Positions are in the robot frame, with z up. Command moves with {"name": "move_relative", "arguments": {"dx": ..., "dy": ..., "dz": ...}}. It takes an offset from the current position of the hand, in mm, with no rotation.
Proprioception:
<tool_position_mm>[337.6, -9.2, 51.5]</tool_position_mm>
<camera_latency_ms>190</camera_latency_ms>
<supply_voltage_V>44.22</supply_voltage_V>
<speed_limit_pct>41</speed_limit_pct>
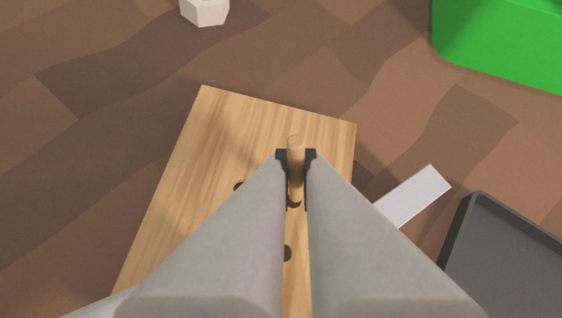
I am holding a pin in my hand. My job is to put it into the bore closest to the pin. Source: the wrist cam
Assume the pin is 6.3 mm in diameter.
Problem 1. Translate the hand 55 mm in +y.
{"name": "move_relative", "arguments": {"dx": 0.0, "dy": 55.0, "dz": 0.0}}
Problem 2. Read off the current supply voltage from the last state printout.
44.22 V
